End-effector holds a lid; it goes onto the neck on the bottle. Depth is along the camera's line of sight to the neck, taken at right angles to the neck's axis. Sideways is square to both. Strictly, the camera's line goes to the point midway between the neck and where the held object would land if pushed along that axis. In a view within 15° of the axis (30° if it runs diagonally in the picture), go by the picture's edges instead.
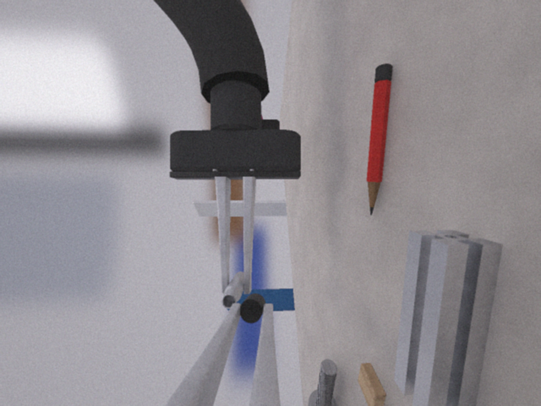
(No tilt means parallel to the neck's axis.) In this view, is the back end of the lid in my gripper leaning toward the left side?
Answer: Yes
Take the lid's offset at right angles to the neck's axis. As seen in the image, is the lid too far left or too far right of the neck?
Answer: Too far right
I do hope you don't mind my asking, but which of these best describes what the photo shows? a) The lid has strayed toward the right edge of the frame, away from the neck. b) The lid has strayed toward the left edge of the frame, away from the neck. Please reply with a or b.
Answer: a
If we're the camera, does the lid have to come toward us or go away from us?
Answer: away from us
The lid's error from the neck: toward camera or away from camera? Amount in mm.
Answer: Toward camera, 10.6 mm.
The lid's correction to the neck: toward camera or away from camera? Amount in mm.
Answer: Away from camera, 10.6 mm.
